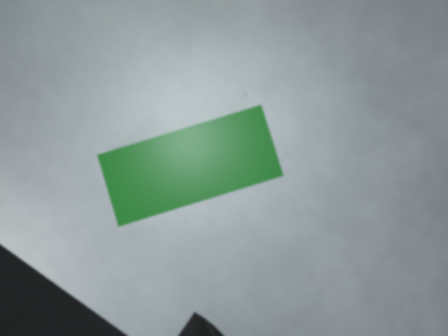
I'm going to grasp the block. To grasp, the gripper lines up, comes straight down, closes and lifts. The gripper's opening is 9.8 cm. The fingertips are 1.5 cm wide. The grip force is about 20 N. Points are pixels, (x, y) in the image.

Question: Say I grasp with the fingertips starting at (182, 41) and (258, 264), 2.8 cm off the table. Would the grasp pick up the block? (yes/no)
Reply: no
